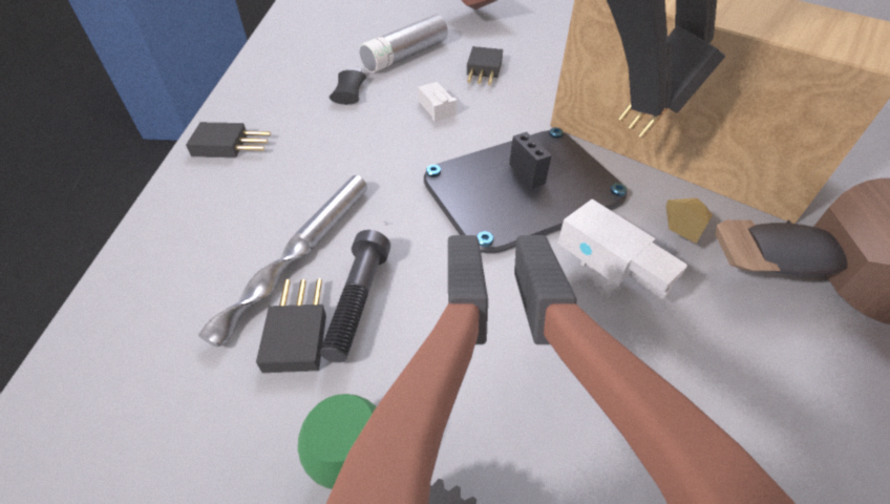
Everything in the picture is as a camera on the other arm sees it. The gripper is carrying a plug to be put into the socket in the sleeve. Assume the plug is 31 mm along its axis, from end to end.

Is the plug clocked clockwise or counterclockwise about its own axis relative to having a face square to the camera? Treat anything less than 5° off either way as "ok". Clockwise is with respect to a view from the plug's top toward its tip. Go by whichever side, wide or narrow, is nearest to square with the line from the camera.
clockwise
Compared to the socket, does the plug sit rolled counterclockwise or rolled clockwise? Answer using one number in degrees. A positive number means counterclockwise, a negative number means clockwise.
-2.1
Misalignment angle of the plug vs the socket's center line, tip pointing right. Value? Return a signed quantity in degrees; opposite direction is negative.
-23.6
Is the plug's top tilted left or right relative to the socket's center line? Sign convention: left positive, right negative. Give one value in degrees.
-23.6
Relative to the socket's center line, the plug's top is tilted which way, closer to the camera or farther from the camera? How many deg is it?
23.1° farther
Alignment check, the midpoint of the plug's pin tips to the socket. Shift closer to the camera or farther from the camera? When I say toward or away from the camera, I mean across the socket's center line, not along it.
farther
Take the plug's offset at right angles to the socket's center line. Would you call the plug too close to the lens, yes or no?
Yes
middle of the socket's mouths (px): (531, 145)
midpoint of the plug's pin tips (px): (630, 128)
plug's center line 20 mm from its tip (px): (674, 72)
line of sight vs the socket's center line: 54.5°
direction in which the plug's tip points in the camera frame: [-0.50, 0.72, 0.48]
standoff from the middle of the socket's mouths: 19 mm
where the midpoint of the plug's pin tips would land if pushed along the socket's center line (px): (614, 174)
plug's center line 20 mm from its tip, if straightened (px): (649, 69)
